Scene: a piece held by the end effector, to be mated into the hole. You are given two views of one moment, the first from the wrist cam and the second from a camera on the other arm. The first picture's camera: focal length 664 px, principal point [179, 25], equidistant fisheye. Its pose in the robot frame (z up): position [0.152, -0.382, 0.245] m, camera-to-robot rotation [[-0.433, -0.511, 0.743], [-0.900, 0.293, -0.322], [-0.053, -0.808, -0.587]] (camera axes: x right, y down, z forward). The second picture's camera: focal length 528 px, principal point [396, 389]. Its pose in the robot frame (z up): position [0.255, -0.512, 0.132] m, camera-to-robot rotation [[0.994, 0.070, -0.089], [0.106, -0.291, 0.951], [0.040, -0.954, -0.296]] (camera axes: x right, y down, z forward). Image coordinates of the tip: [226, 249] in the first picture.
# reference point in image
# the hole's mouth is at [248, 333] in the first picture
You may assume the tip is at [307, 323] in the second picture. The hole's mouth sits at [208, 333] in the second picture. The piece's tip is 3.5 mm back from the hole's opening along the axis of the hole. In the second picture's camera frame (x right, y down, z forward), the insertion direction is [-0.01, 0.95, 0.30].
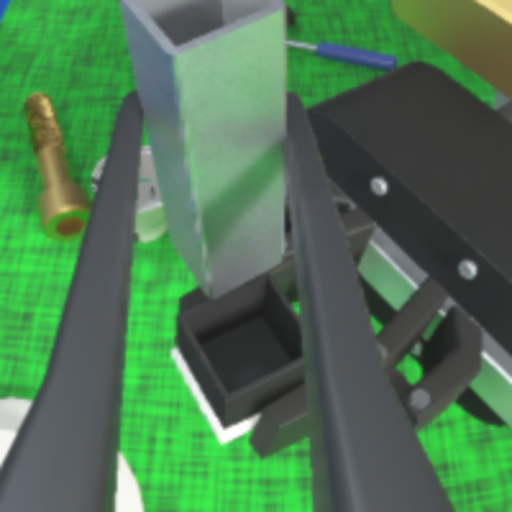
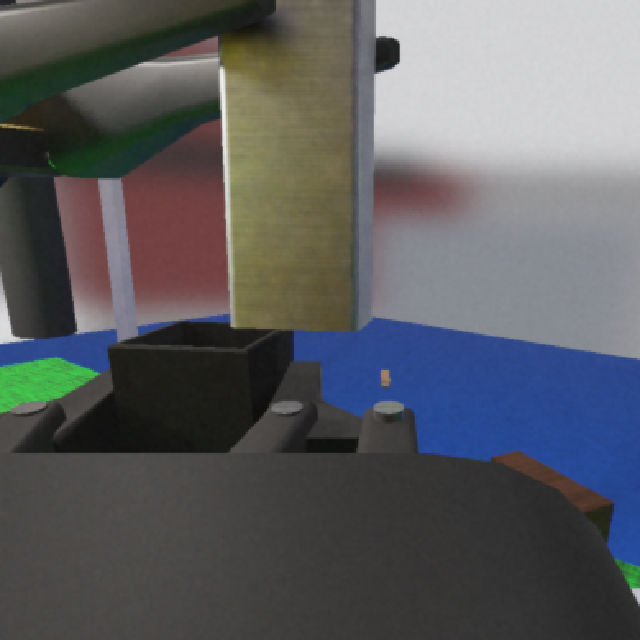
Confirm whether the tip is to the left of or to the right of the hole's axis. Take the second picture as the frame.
Right

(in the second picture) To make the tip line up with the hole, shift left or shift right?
Left

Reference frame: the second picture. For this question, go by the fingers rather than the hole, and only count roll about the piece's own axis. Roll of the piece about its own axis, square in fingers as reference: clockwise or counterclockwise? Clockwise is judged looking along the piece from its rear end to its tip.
Counterclockwise

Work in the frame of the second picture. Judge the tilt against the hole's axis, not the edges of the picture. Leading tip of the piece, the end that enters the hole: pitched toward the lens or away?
Toward the lens

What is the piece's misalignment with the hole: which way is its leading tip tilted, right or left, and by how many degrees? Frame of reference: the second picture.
Left, 2 degrees

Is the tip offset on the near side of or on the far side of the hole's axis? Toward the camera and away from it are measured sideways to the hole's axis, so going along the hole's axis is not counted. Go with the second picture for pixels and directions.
Near side

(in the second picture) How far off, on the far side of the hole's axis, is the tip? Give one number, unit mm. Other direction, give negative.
-12.1

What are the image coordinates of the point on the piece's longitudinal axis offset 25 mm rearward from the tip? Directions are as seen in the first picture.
[219, 186]

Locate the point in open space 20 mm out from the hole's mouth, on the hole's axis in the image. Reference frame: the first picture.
[253, 289]

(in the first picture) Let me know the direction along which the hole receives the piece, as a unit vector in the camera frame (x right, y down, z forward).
[0.04, 0.79, 0.61]

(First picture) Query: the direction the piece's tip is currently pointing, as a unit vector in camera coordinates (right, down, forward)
[0.11, 0.77, 0.63]

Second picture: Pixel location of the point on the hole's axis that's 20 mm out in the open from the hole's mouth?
[198, 220]

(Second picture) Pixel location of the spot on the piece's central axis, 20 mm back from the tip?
[305, 199]

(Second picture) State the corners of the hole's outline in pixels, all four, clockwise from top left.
[118, 343], [181, 321], [283, 324], [243, 348]

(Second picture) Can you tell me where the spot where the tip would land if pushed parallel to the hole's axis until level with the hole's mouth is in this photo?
[308, 343]

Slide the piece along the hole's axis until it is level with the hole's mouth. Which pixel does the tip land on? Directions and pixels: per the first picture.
[225, 257]
